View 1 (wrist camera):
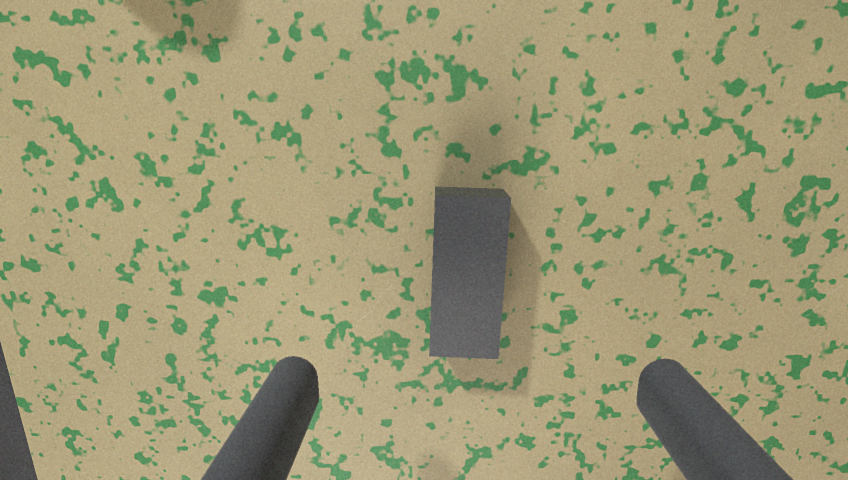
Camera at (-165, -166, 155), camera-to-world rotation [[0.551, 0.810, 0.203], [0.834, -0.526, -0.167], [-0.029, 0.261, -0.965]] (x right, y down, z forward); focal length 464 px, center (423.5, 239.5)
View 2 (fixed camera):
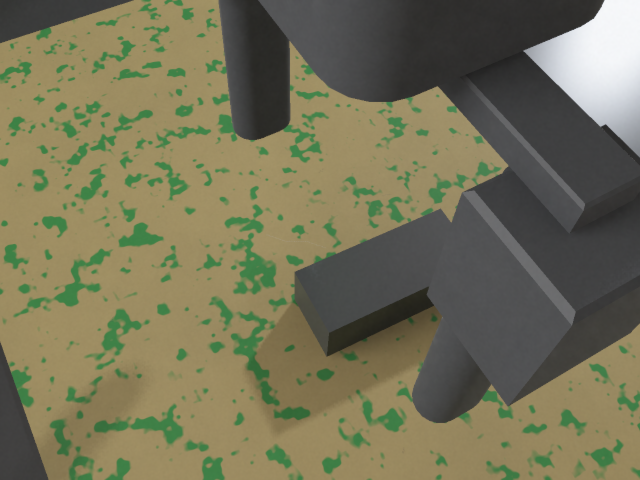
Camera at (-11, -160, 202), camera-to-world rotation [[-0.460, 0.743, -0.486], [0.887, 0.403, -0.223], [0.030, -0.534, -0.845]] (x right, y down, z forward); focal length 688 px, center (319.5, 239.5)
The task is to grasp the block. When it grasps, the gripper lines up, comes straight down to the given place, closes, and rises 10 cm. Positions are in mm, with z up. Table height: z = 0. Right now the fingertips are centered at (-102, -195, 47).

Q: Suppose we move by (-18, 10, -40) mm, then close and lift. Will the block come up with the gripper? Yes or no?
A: Yes

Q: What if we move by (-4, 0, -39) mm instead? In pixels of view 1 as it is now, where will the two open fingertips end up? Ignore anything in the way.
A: (340, 312) and (583, 313)

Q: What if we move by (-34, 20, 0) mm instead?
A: (301, 241) and (645, 240)

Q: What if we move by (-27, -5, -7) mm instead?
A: (253, 303) and (561, 304)
